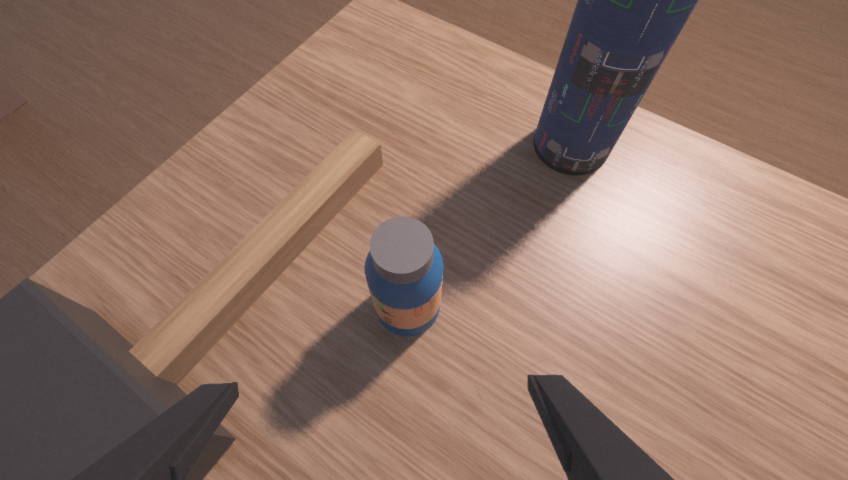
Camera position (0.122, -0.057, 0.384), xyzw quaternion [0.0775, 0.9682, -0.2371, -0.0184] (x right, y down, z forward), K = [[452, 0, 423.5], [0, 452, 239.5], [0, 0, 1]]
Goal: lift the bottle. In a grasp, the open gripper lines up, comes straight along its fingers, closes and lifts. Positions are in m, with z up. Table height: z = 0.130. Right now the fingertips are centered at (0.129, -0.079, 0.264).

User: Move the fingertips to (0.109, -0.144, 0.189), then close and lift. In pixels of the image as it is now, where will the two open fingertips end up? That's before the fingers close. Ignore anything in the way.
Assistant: (343, 268) and (500, 264)

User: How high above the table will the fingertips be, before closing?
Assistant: 0.059 m

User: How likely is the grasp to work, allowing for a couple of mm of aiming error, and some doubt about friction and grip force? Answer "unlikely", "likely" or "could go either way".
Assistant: likely
